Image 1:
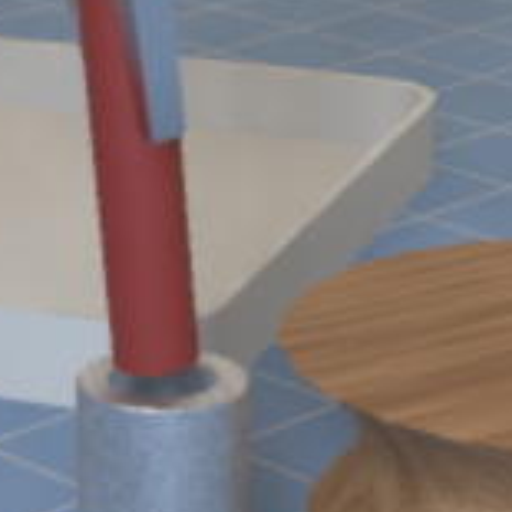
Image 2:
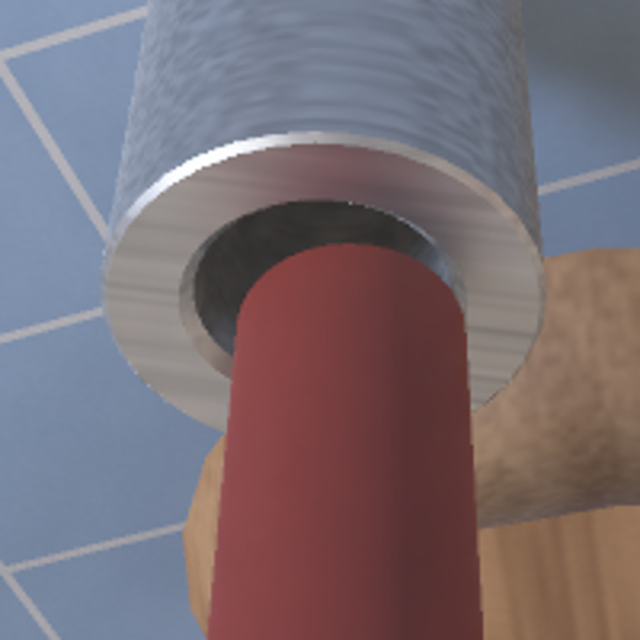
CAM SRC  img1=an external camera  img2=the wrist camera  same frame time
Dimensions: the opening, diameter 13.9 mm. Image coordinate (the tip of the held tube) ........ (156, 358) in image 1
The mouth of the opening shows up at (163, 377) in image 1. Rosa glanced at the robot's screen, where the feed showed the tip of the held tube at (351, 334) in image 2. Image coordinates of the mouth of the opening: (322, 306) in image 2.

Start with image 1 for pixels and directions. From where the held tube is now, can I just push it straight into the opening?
No. Swing the held tube's rear end 5 degrees right, pivoting on its tip. Shift the held tube 1.0 mm right and 1.3 mm towards the camera. Then push it straight in.
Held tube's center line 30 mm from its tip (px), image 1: (137, 151)
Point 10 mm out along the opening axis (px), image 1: (163, 308)
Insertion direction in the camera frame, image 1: [0.00, 0.91, 0.41]
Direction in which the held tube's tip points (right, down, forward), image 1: [0.08, 0.89, 0.44]
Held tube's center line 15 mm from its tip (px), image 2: (346, 567)
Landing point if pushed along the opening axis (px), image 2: (352, 301)
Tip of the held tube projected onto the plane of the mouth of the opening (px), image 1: (156, 374)
